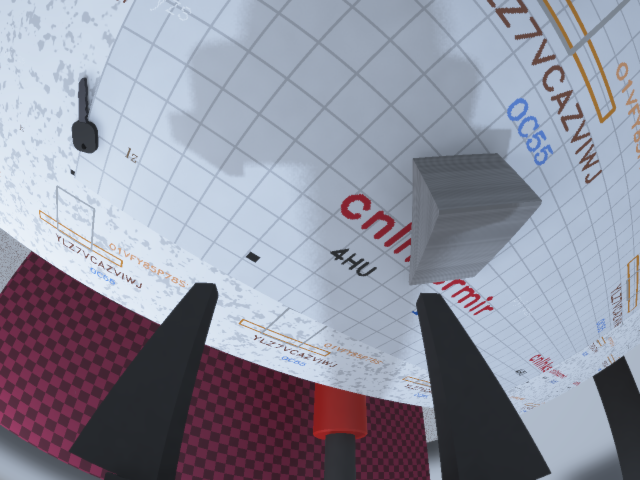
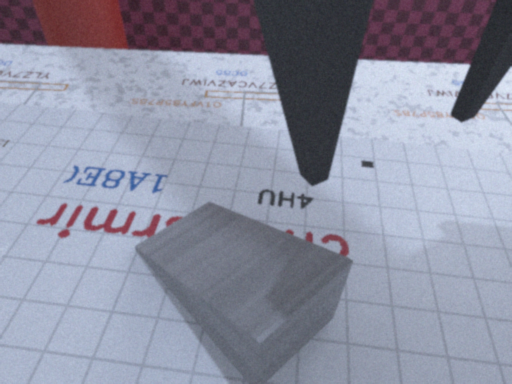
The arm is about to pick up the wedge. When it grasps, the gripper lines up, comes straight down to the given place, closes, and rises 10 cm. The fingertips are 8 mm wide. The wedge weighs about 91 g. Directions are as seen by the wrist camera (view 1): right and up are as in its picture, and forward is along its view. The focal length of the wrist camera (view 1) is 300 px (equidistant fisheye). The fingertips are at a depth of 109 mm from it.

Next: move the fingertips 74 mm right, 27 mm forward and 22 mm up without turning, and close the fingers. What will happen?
It's held firmly, and lifts cleanly.
